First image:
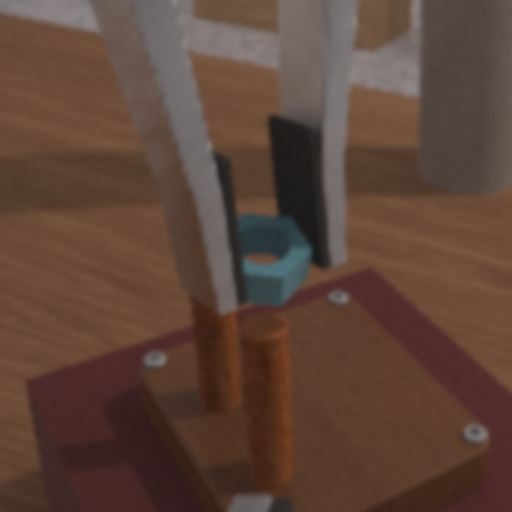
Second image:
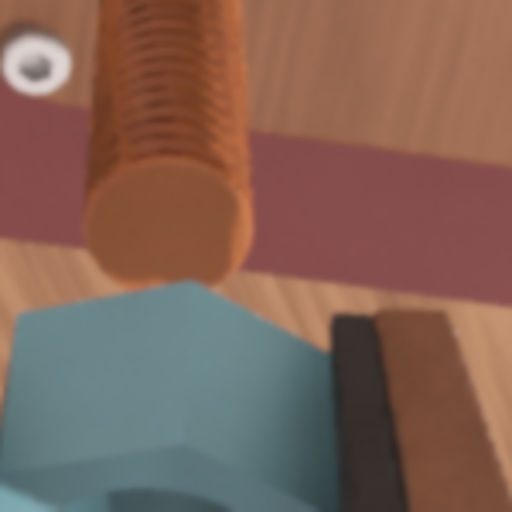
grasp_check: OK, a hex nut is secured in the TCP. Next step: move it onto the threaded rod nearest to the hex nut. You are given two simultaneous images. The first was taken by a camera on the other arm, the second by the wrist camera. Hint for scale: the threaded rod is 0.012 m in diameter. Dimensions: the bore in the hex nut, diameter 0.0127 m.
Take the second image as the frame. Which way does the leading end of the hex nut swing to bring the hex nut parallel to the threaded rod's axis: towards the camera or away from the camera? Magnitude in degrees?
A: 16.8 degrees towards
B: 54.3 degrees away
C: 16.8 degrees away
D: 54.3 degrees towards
C

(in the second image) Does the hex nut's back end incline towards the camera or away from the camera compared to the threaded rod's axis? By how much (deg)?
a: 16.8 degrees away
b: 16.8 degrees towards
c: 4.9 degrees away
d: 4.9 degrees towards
a

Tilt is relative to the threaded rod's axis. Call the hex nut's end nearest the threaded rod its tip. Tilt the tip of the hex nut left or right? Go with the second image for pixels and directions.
Left

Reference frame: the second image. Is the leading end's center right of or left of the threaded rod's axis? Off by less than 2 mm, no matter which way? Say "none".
none

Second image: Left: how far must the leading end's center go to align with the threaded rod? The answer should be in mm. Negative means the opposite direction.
-0.1
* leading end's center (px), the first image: [260, 274]
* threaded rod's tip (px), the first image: [263, 324]
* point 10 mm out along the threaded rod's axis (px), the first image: [261, 290]
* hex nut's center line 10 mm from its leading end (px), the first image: [263, 244]
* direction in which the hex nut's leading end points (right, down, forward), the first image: [-0.21, 0.76, 0.62]
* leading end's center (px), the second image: [164, 383]
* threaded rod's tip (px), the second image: [167, 232]
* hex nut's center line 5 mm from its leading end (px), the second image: [159, 461]
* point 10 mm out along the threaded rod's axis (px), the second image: [166, 333]
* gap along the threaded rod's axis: 14.5 mm
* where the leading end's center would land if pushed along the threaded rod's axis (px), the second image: [166, 231]
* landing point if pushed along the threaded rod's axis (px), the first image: [262, 324]
